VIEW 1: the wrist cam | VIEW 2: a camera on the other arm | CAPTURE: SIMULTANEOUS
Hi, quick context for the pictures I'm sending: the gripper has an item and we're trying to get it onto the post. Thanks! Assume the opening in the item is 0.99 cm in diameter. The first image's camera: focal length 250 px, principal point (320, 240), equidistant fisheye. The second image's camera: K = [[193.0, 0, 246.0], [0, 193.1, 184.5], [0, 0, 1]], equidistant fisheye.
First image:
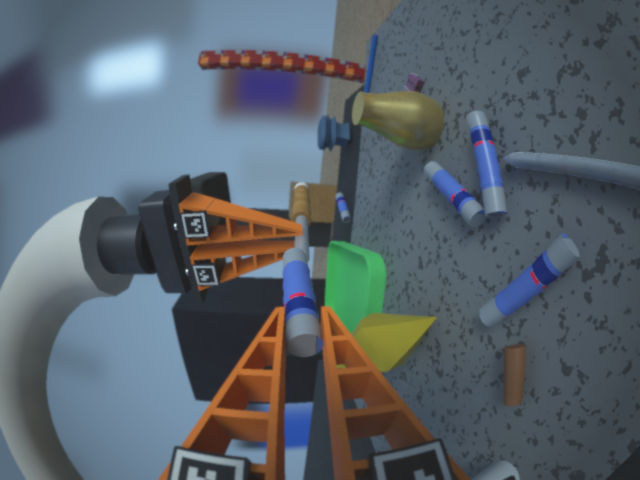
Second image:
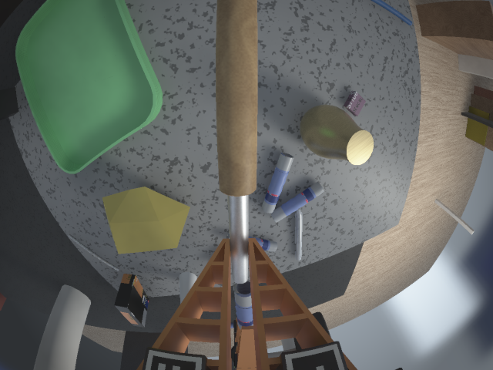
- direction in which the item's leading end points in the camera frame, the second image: [-0.01, -0.89, -0.46]
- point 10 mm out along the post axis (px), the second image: (240, 288)
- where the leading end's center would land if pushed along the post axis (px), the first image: (294, 254)
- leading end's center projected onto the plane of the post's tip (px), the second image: (244, 283)
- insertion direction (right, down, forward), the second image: [0.00, -0.92, -0.39]

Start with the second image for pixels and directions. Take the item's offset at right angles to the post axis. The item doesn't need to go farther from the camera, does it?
Yes, it does.

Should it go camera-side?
No.
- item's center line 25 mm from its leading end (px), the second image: (245, 305)

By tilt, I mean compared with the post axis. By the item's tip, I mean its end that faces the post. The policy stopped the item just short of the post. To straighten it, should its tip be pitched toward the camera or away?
Its tip should be pitched away from the camera.

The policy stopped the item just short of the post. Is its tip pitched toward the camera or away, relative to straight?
Its tip is pitched toward the camera.
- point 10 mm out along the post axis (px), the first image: (301, 268)
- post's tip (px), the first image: (301, 258)
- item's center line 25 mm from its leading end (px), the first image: (297, 284)
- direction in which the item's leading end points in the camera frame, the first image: [-0.14, -0.43, 0.89]
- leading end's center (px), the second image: (244, 287)
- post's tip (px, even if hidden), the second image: (240, 278)
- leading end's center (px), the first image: (294, 258)

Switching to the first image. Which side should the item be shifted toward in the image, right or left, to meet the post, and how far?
Right, 4.1 mm

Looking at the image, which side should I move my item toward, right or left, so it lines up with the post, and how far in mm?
Right, 4.1 mm
